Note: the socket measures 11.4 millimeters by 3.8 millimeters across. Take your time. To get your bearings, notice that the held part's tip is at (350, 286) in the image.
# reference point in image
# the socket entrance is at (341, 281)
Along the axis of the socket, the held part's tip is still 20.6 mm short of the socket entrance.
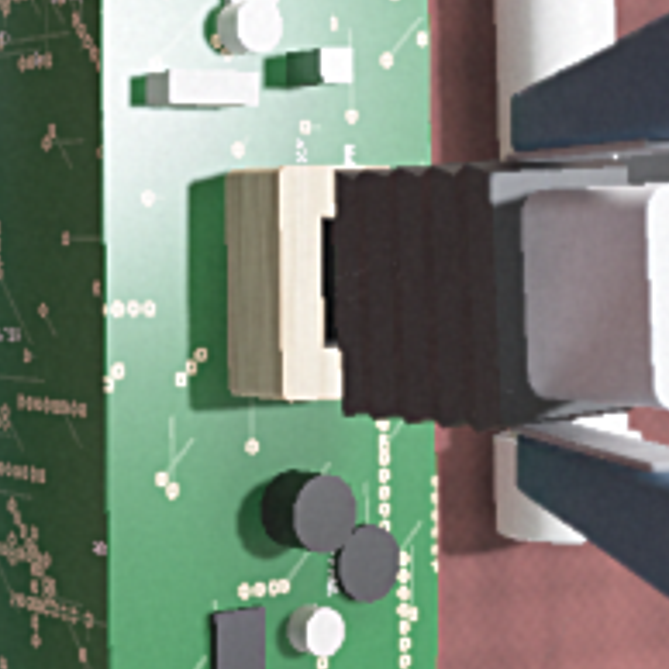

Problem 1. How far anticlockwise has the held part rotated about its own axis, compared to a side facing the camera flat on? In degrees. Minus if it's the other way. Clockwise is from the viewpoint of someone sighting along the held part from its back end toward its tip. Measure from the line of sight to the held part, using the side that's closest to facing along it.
5
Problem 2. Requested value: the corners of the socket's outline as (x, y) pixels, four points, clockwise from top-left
(324, 220), (356, 220), (358, 341), (326, 343)
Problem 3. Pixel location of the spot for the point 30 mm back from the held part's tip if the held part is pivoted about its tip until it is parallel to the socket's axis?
(611, 293)
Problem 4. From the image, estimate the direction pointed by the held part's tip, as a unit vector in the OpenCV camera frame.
[-0.57, 0.02, 0.82]
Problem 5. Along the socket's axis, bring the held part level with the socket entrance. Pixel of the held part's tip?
(210, 282)
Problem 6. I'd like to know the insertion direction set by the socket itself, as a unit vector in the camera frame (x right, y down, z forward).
[-0.57, 0.02, 0.82]
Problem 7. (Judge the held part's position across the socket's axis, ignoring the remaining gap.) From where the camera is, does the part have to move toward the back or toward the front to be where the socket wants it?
back
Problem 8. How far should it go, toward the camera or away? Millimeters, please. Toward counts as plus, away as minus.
-15 mm
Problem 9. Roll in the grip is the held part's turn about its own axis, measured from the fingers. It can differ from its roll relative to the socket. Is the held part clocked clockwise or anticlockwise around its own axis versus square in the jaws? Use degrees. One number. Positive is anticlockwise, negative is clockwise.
2
